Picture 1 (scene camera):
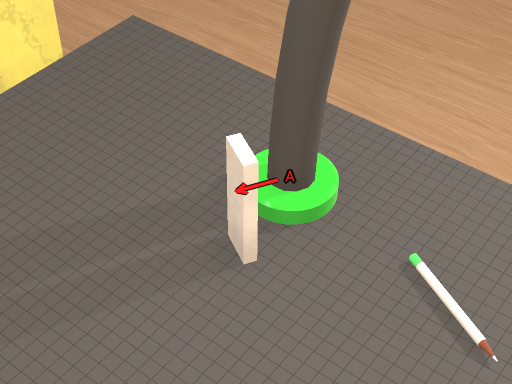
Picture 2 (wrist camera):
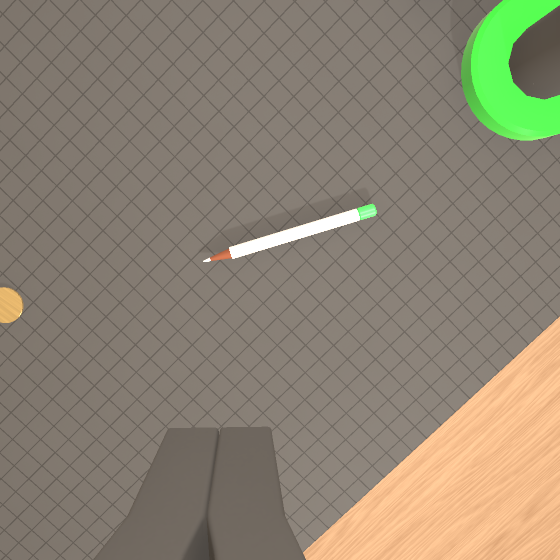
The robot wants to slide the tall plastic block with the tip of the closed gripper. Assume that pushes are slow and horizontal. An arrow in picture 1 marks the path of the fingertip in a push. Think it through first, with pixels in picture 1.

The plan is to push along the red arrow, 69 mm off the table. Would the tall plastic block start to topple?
Center of mass: (242, 201)
Path: (276, 180) to (237, 190)
The push is 69 mm up, and the edge of the base is 6 mm past the center of mass.
Tipping takes table friction over about 0.1, and most tables have more.
Answer: Yes
